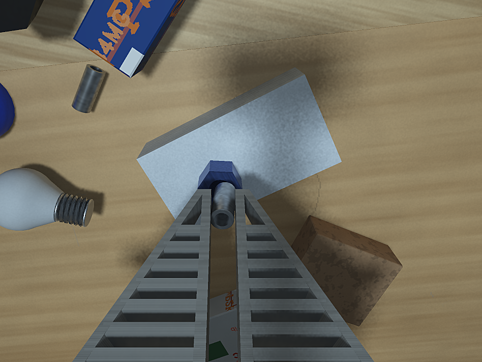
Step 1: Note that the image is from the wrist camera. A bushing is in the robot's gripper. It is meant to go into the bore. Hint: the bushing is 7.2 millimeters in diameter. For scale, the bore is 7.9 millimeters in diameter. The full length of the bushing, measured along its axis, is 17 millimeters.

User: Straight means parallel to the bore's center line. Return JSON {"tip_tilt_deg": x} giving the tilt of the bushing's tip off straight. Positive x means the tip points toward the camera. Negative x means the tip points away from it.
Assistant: {"tip_tilt_deg": 3}

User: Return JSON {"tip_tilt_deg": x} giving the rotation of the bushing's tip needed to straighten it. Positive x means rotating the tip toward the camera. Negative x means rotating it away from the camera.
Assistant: {"tip_tilt_deg": -3}

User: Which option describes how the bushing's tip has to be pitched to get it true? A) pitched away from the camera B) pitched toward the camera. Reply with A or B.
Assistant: A

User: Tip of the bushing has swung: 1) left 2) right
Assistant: 2

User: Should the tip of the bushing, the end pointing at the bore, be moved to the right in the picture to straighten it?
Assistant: No

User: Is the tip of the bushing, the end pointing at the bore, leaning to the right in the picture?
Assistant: Yes

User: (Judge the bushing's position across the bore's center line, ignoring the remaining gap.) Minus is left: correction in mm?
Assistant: -1.8 mm

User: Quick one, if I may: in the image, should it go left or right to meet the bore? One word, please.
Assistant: left

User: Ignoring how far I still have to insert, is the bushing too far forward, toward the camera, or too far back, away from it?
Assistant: It's too far forward.

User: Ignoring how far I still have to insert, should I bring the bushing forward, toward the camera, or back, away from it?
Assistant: I should bring it back.

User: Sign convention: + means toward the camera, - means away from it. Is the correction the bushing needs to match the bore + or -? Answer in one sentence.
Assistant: The correction is -.
